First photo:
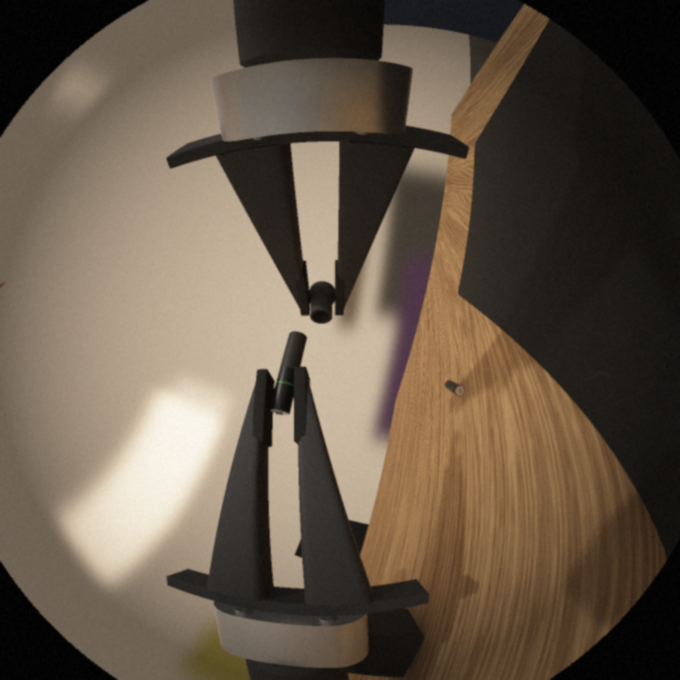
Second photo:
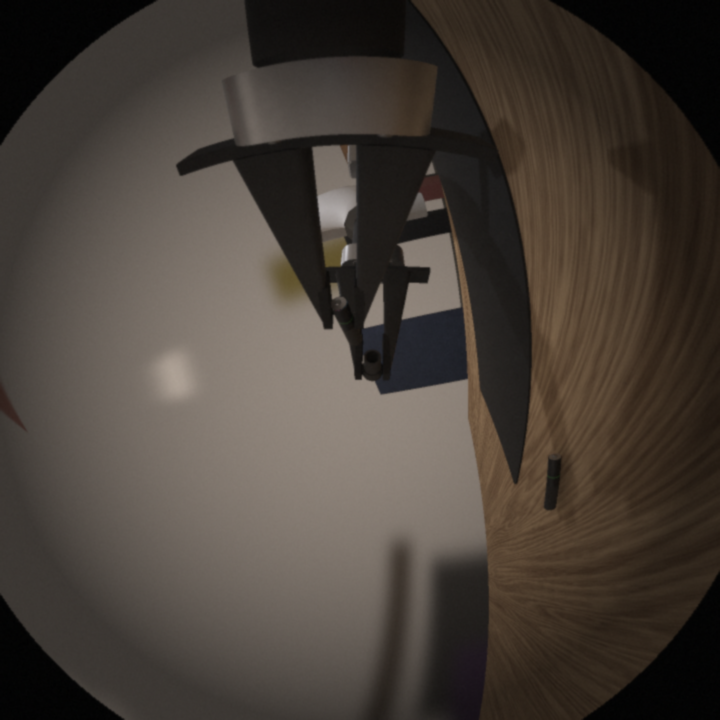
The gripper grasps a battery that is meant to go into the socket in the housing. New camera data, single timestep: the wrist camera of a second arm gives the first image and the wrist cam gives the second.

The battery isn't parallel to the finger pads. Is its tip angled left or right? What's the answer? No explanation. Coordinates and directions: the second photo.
right
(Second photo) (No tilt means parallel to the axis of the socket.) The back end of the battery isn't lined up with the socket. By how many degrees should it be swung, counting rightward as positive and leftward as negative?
+10°
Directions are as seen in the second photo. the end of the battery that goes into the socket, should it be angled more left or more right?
left
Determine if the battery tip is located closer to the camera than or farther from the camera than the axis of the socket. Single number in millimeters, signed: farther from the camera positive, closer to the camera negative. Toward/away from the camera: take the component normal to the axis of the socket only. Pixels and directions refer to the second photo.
4.2
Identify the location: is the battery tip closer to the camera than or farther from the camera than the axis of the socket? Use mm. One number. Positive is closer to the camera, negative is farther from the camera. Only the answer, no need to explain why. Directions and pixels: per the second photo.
-4.2
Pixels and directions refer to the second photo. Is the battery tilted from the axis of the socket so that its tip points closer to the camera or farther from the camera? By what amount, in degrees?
farther, 7 deg
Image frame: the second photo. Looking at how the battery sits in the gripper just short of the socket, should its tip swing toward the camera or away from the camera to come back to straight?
Its tip should swing 7° toward the camera.
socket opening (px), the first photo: [321, 316]
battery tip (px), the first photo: [298, 335]
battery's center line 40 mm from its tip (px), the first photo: [281, 404]
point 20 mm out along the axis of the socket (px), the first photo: [320, 343]
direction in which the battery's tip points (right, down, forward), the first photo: [0.16, -0.88, 0.45]
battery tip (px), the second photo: [355, 339]
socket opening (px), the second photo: [372, 356]
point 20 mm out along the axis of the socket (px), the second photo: [372, 341]
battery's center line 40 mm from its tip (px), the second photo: [340, 307]
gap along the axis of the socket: 17.1 mm
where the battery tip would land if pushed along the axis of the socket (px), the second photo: [356, 353]
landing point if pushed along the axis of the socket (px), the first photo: [300, 313]
